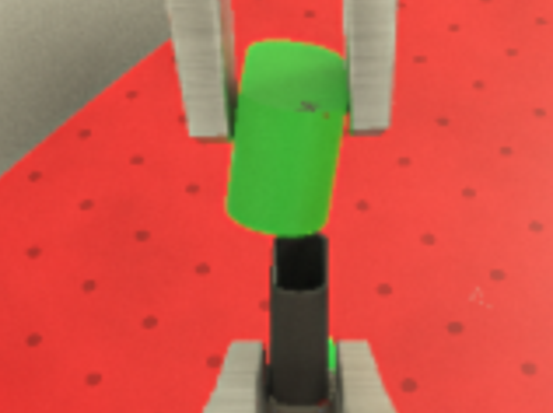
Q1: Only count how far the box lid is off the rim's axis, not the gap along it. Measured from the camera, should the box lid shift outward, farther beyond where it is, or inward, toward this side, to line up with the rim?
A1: Outward
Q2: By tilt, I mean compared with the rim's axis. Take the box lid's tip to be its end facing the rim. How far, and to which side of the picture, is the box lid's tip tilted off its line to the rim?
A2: 8° to the left
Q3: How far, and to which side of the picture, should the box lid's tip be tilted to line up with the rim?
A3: 8° to the right
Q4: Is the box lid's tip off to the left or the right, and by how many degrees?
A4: The left, 8°
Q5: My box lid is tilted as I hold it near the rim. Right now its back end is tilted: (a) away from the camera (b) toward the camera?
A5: b
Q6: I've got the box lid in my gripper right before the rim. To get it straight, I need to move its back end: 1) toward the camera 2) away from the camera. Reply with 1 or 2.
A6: 2
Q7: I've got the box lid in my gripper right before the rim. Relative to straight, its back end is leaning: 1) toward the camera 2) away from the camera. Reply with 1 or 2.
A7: 1
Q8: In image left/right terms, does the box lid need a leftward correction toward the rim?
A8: No
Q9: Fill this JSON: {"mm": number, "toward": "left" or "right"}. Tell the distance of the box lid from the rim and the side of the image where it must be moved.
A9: {"mm": 3.1, "toward": "right"}
